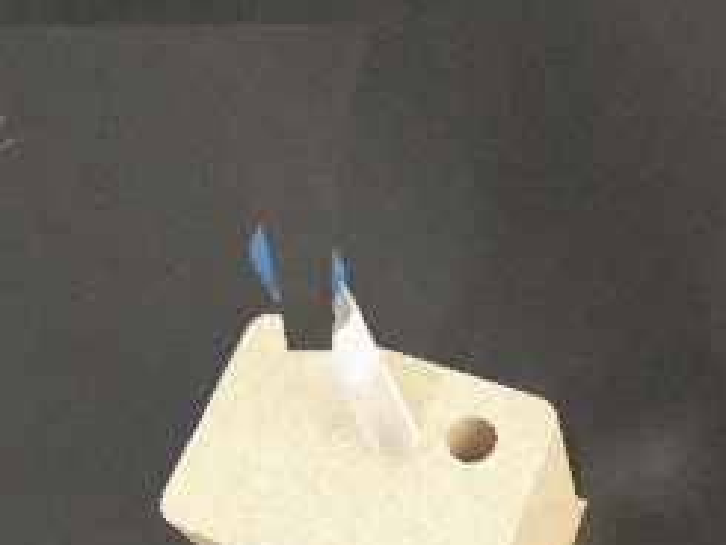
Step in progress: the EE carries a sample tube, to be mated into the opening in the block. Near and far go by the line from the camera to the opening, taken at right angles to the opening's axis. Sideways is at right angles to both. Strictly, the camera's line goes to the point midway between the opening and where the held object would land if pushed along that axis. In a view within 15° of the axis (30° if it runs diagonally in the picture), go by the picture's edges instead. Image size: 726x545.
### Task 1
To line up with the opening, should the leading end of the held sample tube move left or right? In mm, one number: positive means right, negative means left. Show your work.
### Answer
Tip at (399, 444), opening at (471, 439)
Gap along the axis ≈ 0.1 mm
Pushed straight in, it lands at (399, 445)
Its miss has a component of 67.8 px left
Scale that way ≈ 5.2 px/mm
Offset = 67.8 / 5.2 = 13.0 mm
Final answer: 13.0
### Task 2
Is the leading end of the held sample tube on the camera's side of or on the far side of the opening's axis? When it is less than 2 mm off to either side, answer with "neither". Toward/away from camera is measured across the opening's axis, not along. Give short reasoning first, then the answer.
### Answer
Tip at (399, 444), opening at (471, 439)
Gap along the axis ≈ 0.1 mm
Pushed straight in, it lands at (399, 445)
Its miss has a component of 26.2 px away from the camera
Scale that way ≈ 4.81 px/mm
Offset = 26.2 / 4.81 = 5.4 mm
Final answer: far side
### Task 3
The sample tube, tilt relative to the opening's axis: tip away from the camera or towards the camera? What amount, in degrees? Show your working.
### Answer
If it were straight, the sample tube would be seen about 24° from end-on
It's seen about 24° from end-on
Its back end leans 24 - 24 = 0°
Final answer: 0°
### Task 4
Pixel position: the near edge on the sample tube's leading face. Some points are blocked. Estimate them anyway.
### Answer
(407, 462)
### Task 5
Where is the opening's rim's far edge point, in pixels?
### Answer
(461, 418)
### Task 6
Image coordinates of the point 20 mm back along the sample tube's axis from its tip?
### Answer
(377, 404)
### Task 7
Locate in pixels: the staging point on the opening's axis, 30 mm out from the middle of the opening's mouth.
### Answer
(445, 375)
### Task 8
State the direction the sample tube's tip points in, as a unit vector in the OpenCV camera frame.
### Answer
[0.23, 0.46, 0.86]
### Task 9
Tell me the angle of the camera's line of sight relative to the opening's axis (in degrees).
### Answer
23
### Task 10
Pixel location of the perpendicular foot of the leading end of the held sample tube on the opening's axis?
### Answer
(471, 439)
